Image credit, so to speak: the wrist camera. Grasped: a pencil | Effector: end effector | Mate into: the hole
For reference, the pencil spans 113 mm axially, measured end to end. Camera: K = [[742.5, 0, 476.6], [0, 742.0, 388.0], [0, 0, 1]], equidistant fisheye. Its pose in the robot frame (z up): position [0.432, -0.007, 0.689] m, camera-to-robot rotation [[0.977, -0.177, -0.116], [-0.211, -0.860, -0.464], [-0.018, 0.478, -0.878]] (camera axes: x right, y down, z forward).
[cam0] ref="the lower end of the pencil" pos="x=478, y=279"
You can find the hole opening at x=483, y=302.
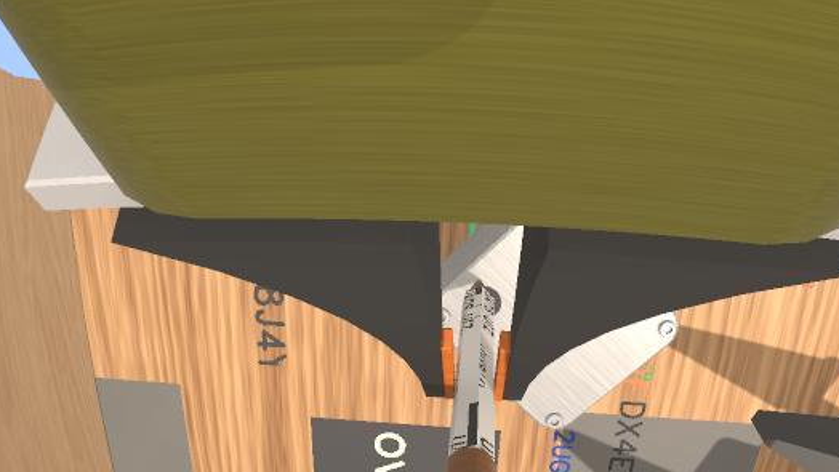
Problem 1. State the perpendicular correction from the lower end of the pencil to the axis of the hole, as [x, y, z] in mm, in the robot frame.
[-0.2, -7.9, 0.0]

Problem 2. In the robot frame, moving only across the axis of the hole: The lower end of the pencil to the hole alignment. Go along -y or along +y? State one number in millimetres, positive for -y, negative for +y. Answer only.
+7.9
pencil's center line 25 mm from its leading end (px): x=477, y=310

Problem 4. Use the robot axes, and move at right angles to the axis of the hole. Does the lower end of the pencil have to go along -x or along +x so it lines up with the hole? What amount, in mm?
0.2 mm -x

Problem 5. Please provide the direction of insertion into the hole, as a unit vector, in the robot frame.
[0.00, 0.00, -1.00]
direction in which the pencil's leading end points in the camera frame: [0.02, -0.48, 0.88]
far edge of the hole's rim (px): x=482, y=319

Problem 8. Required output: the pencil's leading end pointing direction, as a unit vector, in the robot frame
[0.00, 0.00, -1.00]
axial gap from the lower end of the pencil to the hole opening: 0.1 mm

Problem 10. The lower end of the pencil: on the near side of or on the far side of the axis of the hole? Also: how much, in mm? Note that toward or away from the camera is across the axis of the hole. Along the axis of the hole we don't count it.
7.7 mm to the near side

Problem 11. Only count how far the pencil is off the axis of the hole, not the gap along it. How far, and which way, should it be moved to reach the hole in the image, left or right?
1.7 mm right
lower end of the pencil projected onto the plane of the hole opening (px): x=478, y=279
